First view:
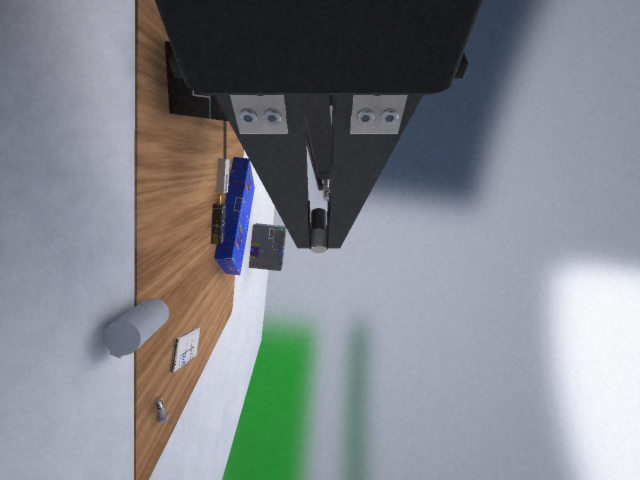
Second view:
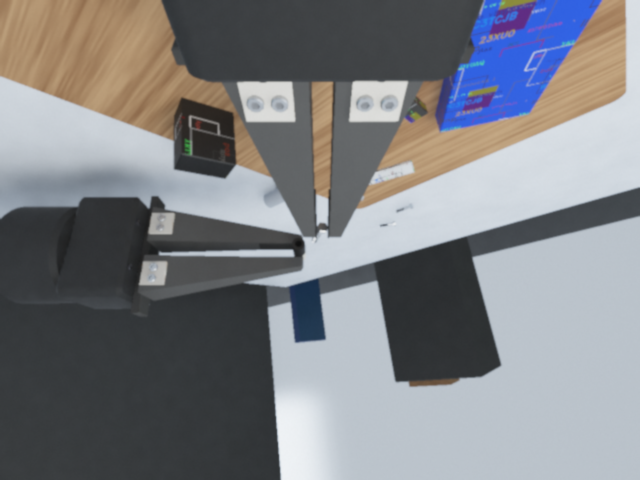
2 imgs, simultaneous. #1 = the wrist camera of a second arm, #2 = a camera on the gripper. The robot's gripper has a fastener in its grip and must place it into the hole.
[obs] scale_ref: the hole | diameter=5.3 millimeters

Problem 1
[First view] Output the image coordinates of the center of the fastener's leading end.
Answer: (326,198)
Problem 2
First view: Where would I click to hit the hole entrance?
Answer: (318,212)
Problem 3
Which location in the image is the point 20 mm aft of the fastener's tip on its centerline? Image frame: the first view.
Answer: (326,181)
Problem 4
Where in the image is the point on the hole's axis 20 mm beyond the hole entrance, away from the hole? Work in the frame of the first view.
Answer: (318,187)
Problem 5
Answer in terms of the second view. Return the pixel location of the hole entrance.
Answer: (298,243)
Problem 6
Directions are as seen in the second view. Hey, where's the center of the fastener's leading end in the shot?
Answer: (314,240)
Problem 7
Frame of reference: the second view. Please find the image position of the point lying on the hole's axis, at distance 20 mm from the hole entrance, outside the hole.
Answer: (297,232)
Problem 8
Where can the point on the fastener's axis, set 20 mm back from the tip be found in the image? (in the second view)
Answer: (321,228)
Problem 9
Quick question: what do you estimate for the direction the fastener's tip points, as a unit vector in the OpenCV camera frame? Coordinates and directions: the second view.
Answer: [-0.24, 0.36, 0.90]
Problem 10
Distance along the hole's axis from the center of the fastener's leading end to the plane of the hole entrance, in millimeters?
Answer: 18.9 mm
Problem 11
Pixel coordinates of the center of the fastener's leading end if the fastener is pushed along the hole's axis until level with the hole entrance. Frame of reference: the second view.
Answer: (314,250)
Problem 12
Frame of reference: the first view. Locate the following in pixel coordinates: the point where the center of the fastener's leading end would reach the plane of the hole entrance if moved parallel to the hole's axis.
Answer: (326,221)
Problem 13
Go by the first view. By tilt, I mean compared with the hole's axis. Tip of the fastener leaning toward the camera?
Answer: Yes
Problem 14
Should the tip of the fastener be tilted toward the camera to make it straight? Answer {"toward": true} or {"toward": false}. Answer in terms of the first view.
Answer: {"toward": false}
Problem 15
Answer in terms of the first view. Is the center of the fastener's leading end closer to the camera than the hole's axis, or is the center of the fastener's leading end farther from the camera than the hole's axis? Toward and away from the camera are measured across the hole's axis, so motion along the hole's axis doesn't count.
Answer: Farther
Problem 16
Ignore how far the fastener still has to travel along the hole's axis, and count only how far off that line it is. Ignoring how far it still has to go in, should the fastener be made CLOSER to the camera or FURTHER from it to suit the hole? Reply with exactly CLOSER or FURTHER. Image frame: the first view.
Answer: CLOSER
